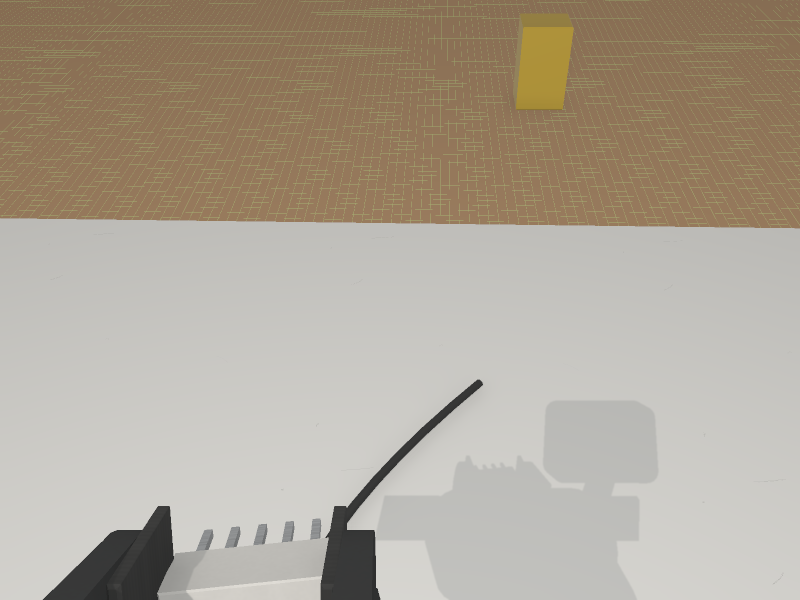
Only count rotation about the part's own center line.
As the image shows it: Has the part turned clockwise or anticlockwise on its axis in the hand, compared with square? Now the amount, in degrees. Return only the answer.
Anticlockwise, 4°

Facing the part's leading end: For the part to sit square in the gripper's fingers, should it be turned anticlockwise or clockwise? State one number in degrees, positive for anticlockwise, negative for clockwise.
4
